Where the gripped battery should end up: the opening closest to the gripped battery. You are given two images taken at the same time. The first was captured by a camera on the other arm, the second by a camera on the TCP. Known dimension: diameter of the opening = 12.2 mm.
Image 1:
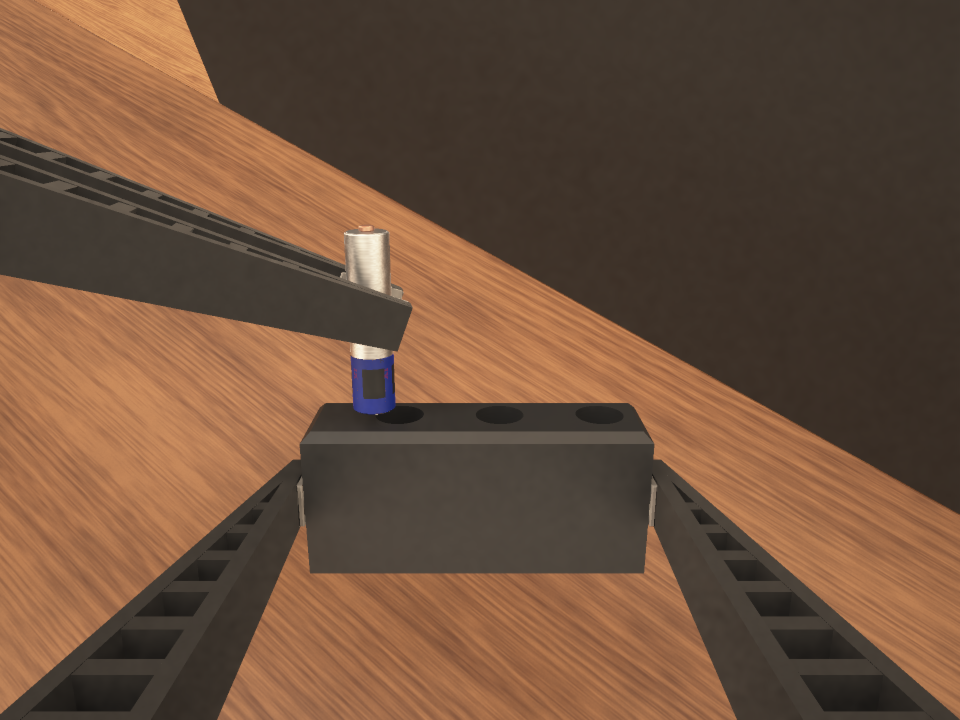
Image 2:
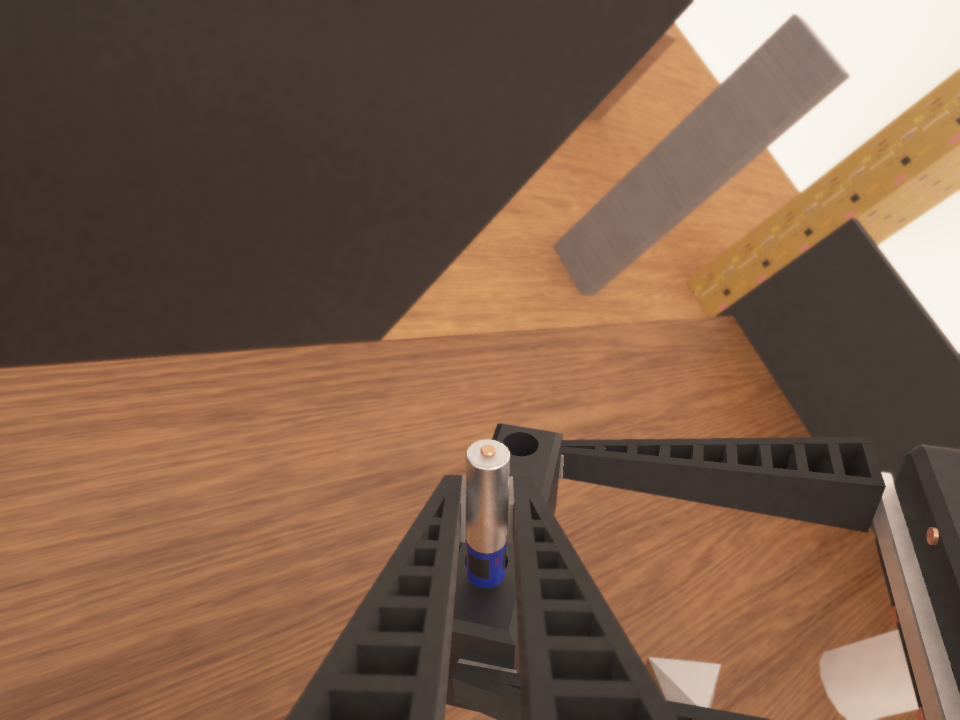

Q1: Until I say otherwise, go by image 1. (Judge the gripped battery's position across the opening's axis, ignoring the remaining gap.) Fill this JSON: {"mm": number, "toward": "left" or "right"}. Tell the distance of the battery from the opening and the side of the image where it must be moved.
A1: {"mm": 6.2, "toward": "right"}
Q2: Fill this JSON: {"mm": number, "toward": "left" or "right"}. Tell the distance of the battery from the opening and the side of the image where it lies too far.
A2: {"mm": 6.2, "toward": "left"}
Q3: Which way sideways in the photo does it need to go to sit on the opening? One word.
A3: right
